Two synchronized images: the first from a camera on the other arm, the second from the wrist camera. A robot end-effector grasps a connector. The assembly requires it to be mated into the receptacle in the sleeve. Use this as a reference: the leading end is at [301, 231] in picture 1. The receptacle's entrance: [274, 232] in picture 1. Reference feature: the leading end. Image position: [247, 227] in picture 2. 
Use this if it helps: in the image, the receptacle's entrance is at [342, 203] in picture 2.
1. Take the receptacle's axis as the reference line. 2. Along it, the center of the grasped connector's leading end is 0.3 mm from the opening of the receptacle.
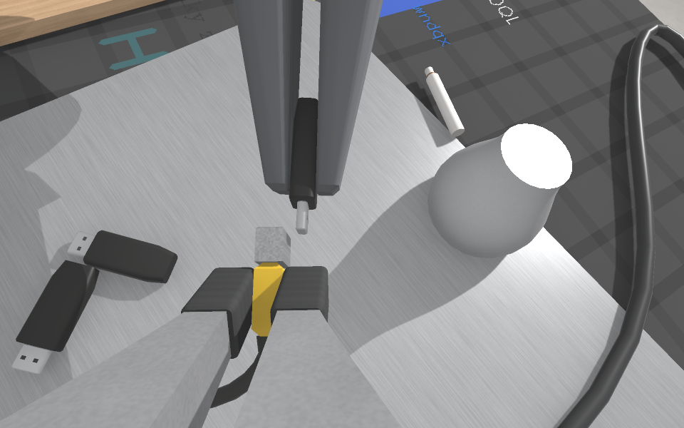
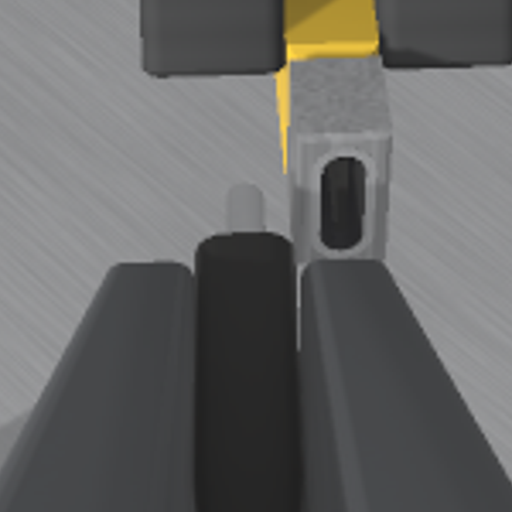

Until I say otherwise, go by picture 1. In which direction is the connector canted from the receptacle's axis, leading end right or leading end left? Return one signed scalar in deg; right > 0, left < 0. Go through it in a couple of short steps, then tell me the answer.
Leading end at [301, 231]
30 mm back along its center line: [307, 119]
If it were straight, that would be at [303, 122]
The difference has a component of 4.3 px right
At about 3.8 px/mm, that's 4.3 / 3.8 = 1.1 mm
Its rear end leans asin(1.1 / 30) = 2° that way, so its leading end points left
=> -2
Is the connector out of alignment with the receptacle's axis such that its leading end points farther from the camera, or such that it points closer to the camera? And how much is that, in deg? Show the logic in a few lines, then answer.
Leading end at [301, 231]
30 mm back along its center line: [307, 119]
If it were straight, that would be at [303, 122]
The difference has a component of 3.4 px closer to the camera
At about 1.88 px/mm, that's 3.4 / 1.88 = 1.8 mm
Its rear end leans asin(1.8 / 30) = 3° that way, so its leading end points farther from the camera
=> Farther, 3°
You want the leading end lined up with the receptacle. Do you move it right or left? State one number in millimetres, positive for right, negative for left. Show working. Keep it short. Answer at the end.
Leading end at [301, 231], receptacle at [274, 232]
Gap along the axis ≈ 0.3 mm
Pushed straight in, it lands at [301, 233]
Its miss has a component of 27.4 px right
Scale that way ≈ 4.13 px/mm
Offset = 27.4 / 4.13 = 6.6 mm
=> -6.6
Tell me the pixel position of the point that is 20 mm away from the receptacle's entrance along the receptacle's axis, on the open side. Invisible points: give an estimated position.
[276, 156]
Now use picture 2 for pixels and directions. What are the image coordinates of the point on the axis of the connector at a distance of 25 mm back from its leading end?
[251, 504]
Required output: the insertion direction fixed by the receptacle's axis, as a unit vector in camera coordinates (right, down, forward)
[-0.09, -0.70, 0.71]
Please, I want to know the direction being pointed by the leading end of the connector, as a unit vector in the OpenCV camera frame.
[-0.05, -0.66, 0.75]
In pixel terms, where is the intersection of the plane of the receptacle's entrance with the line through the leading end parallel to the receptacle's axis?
[246, 224]
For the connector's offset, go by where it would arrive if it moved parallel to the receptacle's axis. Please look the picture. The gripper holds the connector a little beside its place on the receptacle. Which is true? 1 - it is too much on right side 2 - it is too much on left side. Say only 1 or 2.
2
